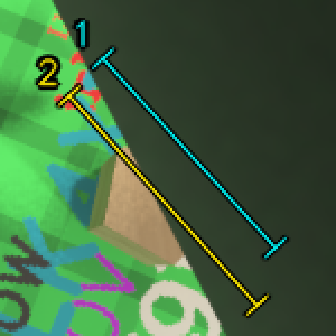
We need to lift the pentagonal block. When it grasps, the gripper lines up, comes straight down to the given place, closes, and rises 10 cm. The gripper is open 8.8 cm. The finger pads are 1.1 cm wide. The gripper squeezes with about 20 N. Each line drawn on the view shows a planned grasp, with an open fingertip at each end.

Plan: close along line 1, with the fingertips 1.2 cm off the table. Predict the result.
It slips out as the fingers close.
